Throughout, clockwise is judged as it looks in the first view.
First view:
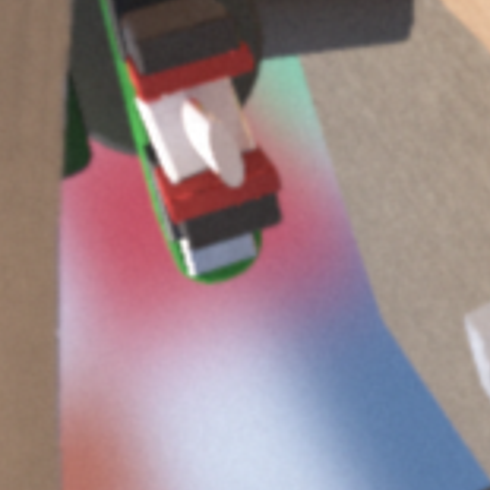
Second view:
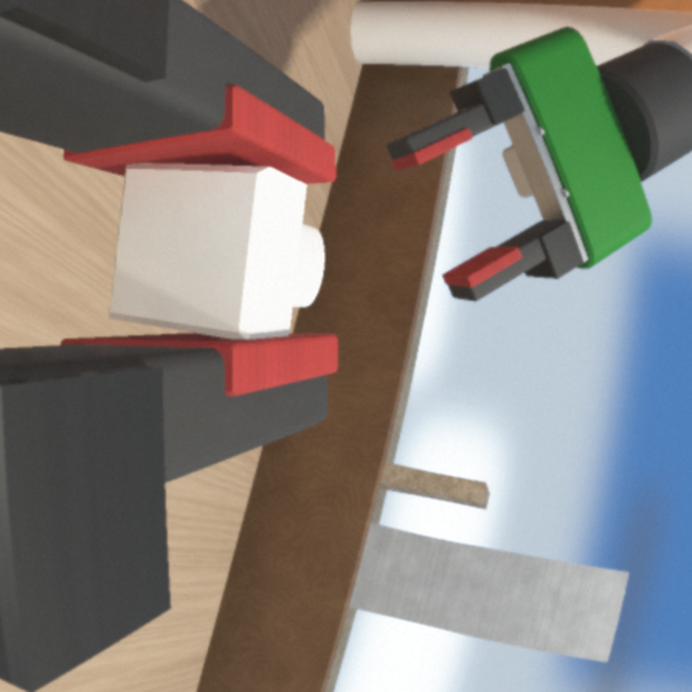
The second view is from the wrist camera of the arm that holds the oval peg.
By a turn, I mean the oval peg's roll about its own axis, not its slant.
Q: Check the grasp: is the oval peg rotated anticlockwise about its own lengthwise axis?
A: yes
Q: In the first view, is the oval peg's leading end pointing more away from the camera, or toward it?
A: toward
